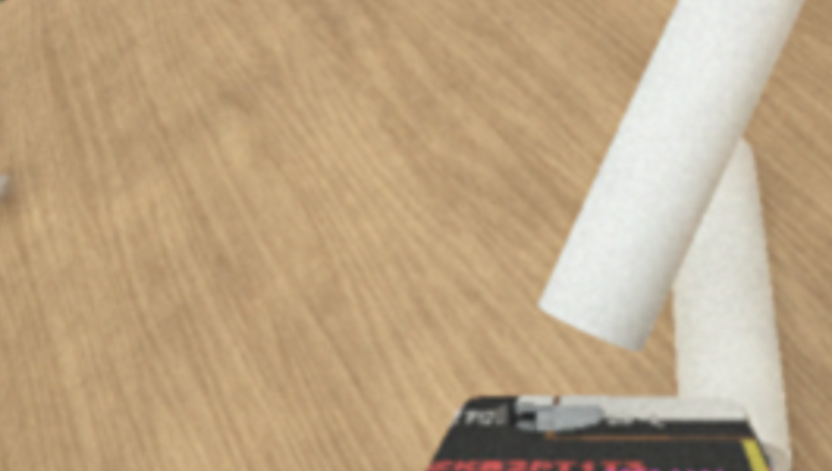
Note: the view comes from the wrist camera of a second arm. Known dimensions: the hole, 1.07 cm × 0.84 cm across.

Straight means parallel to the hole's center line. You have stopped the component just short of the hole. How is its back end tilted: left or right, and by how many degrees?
Right, 24°
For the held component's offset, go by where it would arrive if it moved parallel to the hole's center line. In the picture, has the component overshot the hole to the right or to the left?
It has overshot to the right.
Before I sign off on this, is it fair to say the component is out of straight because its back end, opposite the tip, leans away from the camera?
Yes
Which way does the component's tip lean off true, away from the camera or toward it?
Toward
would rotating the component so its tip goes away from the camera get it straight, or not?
yes
